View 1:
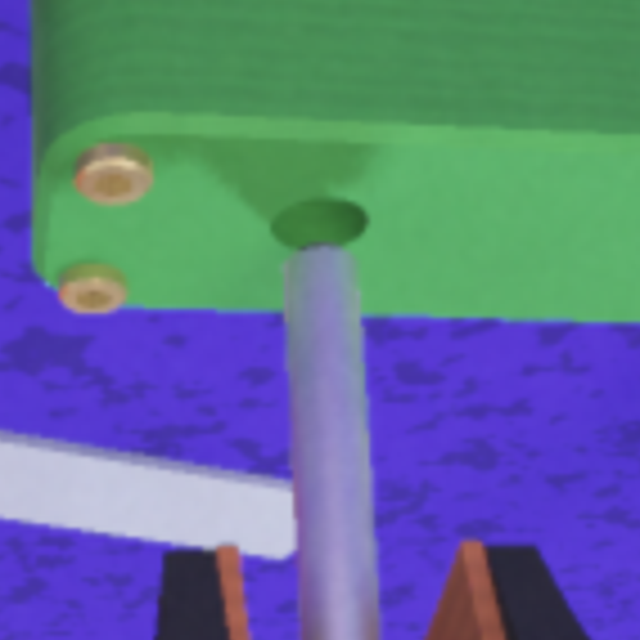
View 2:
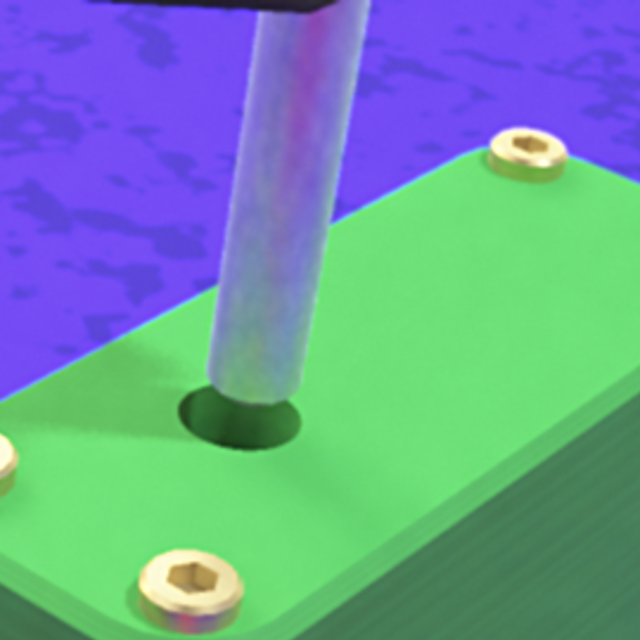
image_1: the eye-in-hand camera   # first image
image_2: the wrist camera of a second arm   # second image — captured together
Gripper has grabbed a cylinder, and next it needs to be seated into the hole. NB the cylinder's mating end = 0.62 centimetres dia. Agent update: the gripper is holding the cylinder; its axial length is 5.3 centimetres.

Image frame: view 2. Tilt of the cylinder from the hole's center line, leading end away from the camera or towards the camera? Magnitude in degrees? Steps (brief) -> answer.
If it were straight, the cylinder would be seen about 58° from end-on
It's seen about 56° from end-on
Its back end leans 58 - 56 = 2° towards the camera, so its leading end points away from the camera
So: away, 2 degrees
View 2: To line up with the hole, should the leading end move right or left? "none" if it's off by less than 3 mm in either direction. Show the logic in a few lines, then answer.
Leading end at [251, 389], hole at [239, 416]
Gap along the axis ≈ 2.4 mm
Pushed straight in, it lands at [247, 420]
Its miss has a component of 7.7 px right
Scale that way ≈ 15.4 px/mm
Offset = 7.7 / 15.4 = 0.5 mm
So: none
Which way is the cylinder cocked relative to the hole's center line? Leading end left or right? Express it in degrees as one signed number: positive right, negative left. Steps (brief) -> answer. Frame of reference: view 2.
Leading end at [251, 389]
20 mm back along its center line: [297, 110]
If it were straight, that would be at [290, 104]
The difference has a component of 7.5 px right
At about 16.91 px/mm, that's 7.5 / 16.91 = 0.4 mm
Its back end leans asin(0.4 / 20) = 1° that way, so its leading end points left
So: -1
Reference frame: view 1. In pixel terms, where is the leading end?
[319, 254]
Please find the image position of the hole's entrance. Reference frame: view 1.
[319, 225]
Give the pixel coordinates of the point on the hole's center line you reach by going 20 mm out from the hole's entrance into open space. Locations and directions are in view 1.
[338, 443]
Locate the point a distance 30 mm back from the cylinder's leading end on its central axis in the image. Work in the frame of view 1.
[338, 599]
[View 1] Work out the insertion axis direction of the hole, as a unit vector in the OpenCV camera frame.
[-0.03, -0.93, 0.36]
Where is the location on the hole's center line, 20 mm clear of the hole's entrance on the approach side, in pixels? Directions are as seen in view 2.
[277, 136]
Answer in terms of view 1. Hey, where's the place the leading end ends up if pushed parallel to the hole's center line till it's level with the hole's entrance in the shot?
[317, 229]
